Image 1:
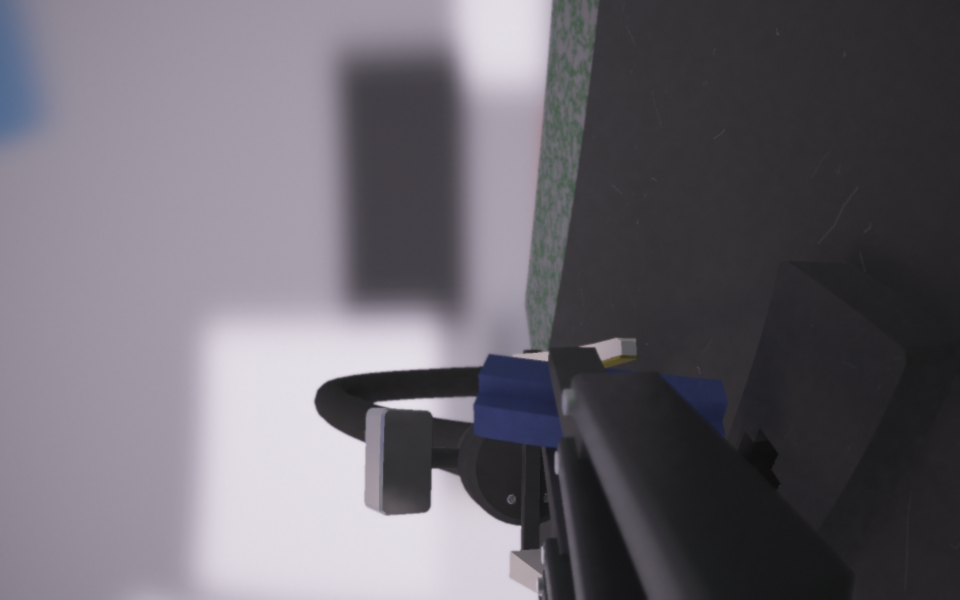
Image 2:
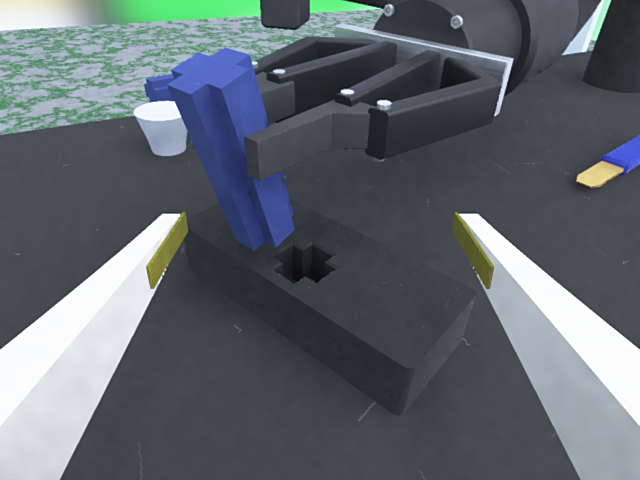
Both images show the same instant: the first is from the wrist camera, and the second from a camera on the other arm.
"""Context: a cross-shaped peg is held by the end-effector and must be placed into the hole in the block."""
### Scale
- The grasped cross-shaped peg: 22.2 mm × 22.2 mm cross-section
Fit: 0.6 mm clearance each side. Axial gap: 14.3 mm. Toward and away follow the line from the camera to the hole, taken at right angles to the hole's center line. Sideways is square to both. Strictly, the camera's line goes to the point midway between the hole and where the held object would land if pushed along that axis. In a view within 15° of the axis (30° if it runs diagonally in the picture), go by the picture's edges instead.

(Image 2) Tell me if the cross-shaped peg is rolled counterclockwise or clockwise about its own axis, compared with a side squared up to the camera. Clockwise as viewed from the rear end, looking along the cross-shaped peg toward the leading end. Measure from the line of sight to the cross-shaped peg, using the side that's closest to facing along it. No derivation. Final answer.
Counterclockwise
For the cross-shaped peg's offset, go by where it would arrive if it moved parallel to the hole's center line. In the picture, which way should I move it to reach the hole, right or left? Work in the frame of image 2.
right
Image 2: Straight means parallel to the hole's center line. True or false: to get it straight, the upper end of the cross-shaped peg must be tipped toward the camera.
False
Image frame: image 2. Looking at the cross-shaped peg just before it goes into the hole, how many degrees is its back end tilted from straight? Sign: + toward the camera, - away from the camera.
+13°
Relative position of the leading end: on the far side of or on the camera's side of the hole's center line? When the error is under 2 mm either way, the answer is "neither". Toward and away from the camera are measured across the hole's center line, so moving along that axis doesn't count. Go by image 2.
Far side
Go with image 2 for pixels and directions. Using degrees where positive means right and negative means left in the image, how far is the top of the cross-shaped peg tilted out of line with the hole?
-12°
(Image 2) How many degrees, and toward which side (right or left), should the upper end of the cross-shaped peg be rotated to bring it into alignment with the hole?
12° to the right
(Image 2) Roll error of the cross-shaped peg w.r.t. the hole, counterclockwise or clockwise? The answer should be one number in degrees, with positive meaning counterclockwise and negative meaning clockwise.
0
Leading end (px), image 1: [714, 423]
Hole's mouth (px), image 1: [753, 470]
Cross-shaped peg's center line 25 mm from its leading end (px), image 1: [628, 414]
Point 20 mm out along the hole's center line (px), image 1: [694, 480]
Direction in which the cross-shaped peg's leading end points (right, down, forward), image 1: [0.96, 0.10, -0.24]
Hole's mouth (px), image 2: [303, 261]
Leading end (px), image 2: [264, 226]
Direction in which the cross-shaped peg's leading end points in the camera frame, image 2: [0.14, 0.65, 0.75]
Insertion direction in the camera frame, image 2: [-0.04, 0.82, 0.58]
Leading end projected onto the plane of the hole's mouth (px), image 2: [265, 255]
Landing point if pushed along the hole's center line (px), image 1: [756, 418]
